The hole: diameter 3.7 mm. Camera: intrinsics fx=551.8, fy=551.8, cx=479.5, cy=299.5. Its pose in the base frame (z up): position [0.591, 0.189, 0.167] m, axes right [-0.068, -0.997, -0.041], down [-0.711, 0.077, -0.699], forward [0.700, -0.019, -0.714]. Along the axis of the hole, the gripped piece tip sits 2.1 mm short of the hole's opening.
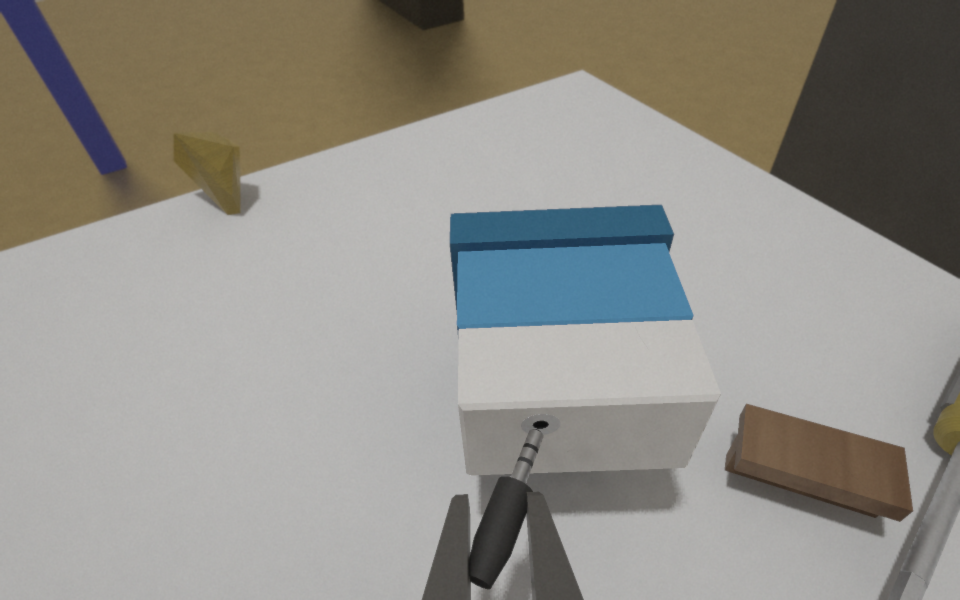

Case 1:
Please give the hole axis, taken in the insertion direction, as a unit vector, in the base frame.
[1.00, -0.05, 0.00]
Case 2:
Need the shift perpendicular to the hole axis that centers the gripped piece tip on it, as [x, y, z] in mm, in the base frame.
[-0.1, -1.0, -0.4]
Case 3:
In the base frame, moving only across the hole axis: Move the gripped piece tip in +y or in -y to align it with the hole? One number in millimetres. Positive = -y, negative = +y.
1.0
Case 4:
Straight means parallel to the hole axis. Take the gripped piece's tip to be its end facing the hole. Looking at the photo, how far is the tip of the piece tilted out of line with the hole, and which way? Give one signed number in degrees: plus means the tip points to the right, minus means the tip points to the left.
24°
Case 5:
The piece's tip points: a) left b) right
b
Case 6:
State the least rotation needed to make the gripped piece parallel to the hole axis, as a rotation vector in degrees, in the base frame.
[0, 1, 24]
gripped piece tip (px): [537, 432]
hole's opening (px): [540, 424]
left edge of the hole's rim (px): [532, 425]
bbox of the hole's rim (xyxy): [532, 420, 548, 429]
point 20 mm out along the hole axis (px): [549, 509]
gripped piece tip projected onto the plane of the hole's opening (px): [536, 424]
